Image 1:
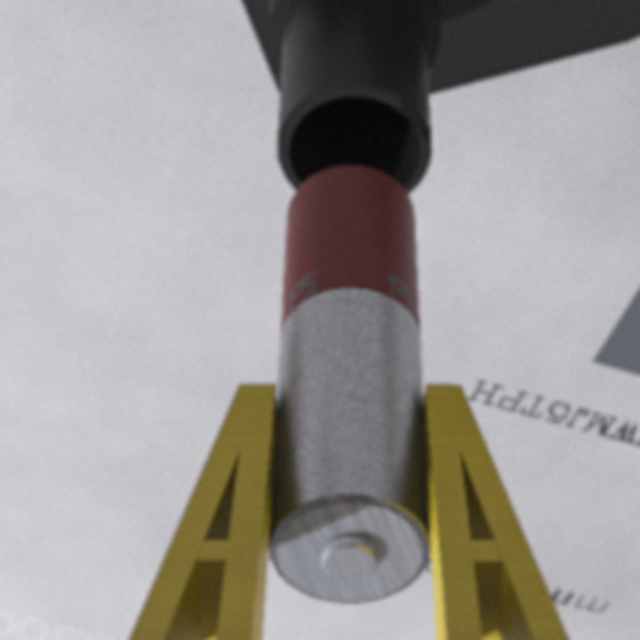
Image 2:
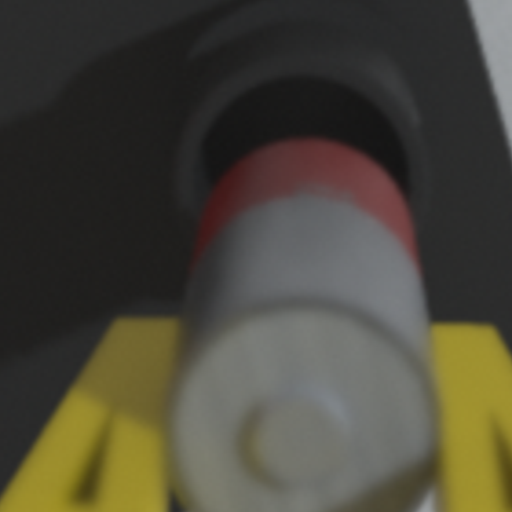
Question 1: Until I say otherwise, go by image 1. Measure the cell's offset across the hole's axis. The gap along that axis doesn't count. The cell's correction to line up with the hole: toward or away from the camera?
Away
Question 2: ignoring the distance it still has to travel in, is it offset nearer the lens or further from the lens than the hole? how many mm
nearer the lens, 2 mm
